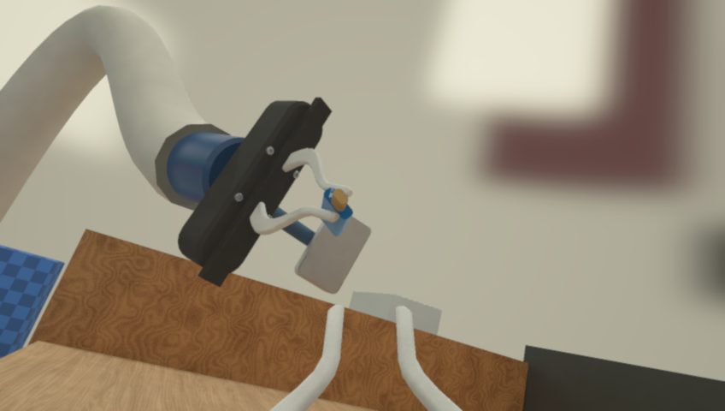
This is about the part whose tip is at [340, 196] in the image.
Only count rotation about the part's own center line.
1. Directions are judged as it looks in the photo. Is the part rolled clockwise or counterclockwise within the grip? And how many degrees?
Clockwise, 22°
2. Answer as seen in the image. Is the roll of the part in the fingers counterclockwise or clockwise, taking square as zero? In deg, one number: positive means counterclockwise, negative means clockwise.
-22
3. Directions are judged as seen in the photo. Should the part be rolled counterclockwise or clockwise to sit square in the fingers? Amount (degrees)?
Counterclockwise, 22°
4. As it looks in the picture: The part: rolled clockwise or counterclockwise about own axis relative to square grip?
Clockwise
